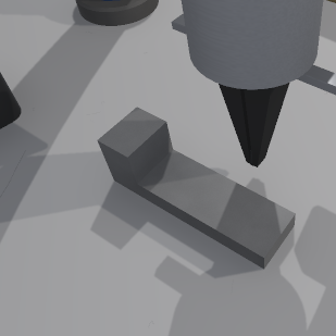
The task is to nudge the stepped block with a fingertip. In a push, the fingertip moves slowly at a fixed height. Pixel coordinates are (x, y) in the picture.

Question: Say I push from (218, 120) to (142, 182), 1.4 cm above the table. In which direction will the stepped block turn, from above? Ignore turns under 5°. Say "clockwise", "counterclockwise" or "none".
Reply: counterclockwise
